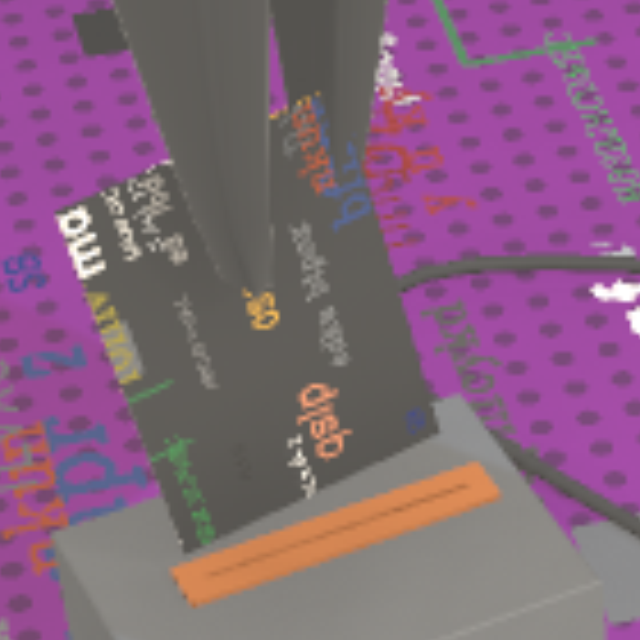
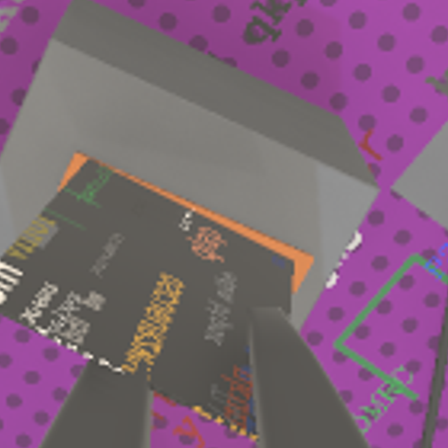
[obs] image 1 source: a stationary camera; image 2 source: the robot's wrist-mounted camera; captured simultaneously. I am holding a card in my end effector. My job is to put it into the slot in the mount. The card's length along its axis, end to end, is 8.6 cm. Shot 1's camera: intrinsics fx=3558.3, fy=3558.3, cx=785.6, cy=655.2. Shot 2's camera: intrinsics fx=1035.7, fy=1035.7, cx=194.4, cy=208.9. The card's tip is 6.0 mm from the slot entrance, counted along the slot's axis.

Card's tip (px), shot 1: (313, 492)
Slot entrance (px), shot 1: (337, 530)
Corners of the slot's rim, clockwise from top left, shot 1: (207, 573), (461, 484), (464, 488), (210, 578)
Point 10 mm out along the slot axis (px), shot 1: (333, 491)
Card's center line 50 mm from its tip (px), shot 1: (249, 300)
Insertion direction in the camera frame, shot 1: [0.00, 0.72, 0.70]
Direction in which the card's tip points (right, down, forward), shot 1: [0.13, 0.66, 0.74]
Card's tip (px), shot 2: (191, 211)
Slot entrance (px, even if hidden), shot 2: (188, 225)
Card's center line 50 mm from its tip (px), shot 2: (158, 289)
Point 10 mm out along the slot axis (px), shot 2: (188, 241)
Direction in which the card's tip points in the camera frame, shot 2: [0.12, -0.29, 0.95]
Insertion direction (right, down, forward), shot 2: [-0.02, -0.36, 0.93]
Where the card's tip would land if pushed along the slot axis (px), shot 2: (191, 202)
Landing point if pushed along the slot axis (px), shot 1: (316, 516)
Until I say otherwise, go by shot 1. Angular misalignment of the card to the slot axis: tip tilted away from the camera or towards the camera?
Away
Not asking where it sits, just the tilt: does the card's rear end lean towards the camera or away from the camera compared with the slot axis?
Towards
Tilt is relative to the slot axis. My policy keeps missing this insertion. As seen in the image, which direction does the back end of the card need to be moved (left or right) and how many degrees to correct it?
Right, 8 degrees
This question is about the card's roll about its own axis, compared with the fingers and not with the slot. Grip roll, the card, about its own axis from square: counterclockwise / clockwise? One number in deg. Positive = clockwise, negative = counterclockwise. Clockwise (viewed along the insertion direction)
27
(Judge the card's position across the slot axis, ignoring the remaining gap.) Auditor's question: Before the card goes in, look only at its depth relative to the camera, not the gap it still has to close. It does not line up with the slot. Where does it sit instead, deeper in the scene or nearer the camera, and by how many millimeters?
Deeper in the scene, 4.8 mm
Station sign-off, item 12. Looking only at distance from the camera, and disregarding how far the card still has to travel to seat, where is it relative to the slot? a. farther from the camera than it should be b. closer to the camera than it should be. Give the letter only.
a
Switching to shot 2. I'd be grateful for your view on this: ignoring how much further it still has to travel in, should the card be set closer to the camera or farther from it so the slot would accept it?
farther
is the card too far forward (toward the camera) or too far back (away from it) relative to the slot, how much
too far forward, 6.0 mm
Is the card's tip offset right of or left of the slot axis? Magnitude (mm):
Right, 0.9 mm
